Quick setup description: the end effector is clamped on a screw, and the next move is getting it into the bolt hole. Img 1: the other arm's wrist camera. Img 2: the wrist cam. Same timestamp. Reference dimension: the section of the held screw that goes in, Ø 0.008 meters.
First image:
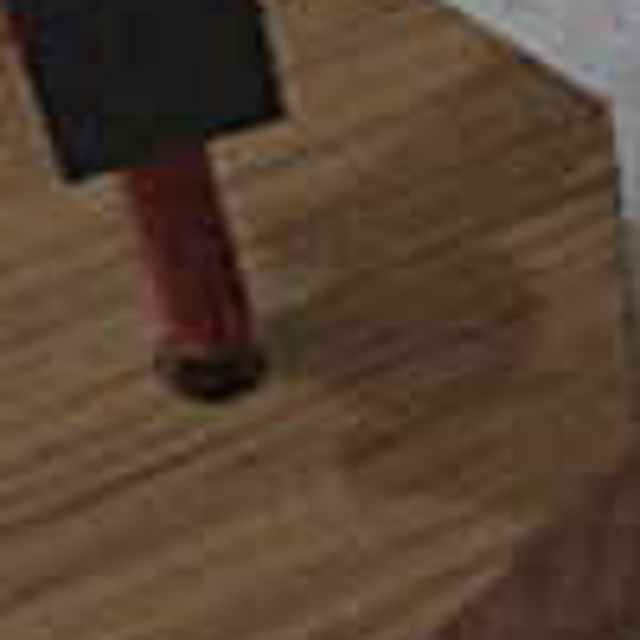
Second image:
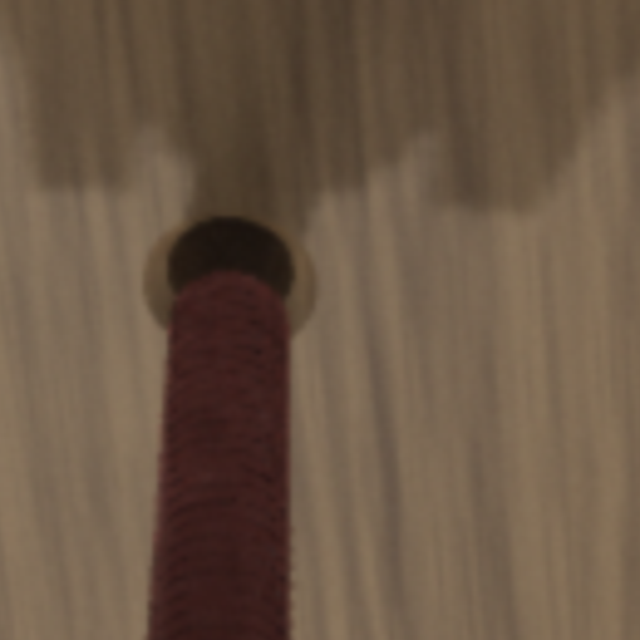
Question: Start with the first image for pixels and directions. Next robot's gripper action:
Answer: It's lined up and straight, so slide it straight in.
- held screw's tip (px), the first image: x=210, y=326
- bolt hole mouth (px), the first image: x=218, y=354
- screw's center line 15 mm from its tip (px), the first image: x=176, y=210
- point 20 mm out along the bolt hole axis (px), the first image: x=173, y=199
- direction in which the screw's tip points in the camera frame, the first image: [0.05, 0.46, 0.89]
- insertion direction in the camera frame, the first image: [0.05, 0.46, 0.89]
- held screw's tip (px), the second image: x=228, y=321
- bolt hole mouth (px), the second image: x=230, y=285
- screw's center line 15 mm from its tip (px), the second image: x=223, y=484
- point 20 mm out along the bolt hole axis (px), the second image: x=223, y=500
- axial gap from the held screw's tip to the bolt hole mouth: 3.7 mm
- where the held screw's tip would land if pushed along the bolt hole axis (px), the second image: x=230, y=285
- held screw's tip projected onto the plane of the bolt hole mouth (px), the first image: x=218, y=354
